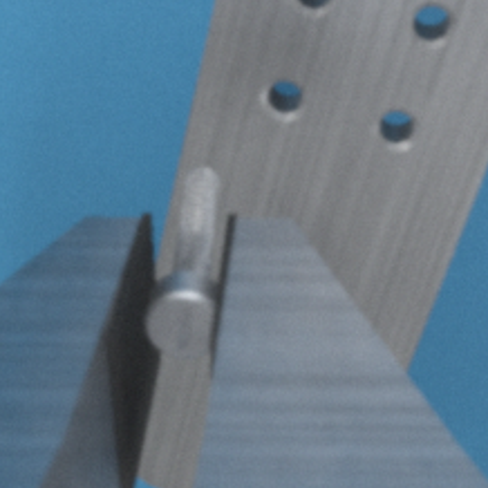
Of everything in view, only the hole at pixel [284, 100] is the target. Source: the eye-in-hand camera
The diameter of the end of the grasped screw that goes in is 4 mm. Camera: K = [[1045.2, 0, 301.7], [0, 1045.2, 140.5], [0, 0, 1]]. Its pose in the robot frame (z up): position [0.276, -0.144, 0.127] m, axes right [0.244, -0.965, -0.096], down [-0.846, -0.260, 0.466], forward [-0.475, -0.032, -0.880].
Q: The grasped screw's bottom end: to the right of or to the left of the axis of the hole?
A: left

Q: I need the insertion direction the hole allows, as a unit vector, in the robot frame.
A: [0.00, 0.00, -1.00]

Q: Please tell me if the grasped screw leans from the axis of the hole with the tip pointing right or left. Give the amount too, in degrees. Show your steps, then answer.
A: Tip at (202, 181)
20 mm back along its center line: (191, 273)
If it were straight, that would be at (167, 279)
The difference has a component of 21.2 px right
At about 9.86 px/mm, that's 21.2 / 9.86 = 2.2 mm
Its tail end leans asin(2.2 / 20) = 6° that way, so its tip points left
Answer: 6° left

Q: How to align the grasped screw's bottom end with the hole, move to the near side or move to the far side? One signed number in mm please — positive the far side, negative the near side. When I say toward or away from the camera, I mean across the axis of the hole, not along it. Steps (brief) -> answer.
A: Tip at (202, 181), hole at (284, 100)
Gap along the axis ≈ 11.6 mm
Pushed straight in, it lands at (218, 136)
Its miss has a component of 53.7 px to the far side
Scale that way ≈ 6.97 px/mm
Offset = 53.7 / 6.97 = 7.7 mm
Answer: -7.7

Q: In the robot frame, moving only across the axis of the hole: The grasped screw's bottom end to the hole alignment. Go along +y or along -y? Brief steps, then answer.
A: Move right ≈ 6.5 mm, along [-0.04, -1.00, 0.00]
Move to the far side ≈ -7.7 mm, along [-1.00, 0.04, 0.00]
y: 6.5 × -1.0 + -7.7 × 0.04 = -6.8 mm
Answer: -y

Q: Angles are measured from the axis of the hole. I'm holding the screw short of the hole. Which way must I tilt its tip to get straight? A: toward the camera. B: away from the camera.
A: A

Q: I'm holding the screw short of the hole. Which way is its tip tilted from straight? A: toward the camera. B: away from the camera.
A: B

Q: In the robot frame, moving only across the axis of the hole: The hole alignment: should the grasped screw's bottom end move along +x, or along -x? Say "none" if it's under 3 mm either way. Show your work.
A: Move right ≈ 6.5 mm, along [-0.04, -1.00, 0.00]
Move to the far side ≈ -7.7 mm, along [-1.00, 0.04, 0.00]
x: 6.5 × -0.04 + -7.7 × -1.0 = 7.4 mm
Answer: +x

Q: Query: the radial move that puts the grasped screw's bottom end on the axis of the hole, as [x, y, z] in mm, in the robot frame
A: [7.4, -6.9, 0.0]

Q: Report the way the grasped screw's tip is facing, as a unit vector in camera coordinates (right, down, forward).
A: [-0.03, -0.43, 0.90]

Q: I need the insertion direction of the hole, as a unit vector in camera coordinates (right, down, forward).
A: [0.10, -0.47, 0.88]

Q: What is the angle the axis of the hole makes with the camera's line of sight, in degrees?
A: 26
